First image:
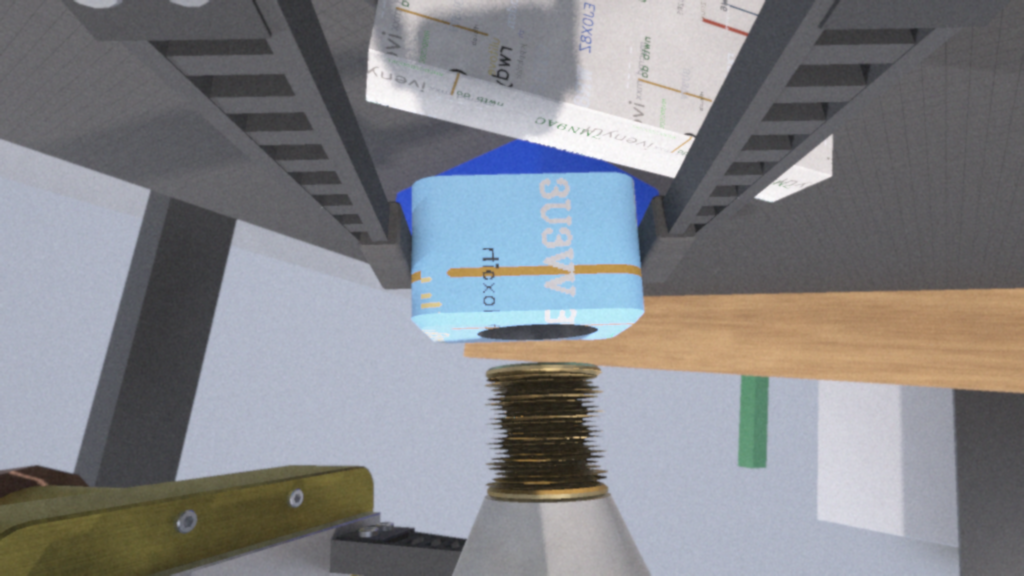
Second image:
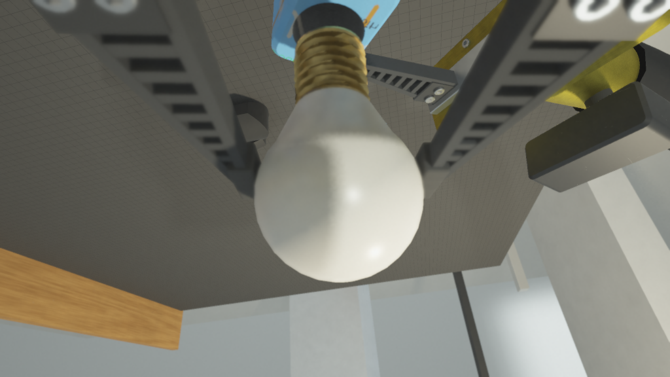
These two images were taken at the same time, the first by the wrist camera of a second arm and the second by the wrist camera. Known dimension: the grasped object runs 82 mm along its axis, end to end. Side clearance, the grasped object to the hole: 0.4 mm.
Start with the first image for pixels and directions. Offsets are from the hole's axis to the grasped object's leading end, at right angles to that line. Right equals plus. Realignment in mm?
-1 mm
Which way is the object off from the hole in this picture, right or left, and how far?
Right, 1 mm
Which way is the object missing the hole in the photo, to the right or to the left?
It's missing it to the right.
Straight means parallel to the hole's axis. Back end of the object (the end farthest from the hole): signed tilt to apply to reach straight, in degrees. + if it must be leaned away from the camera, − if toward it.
2°
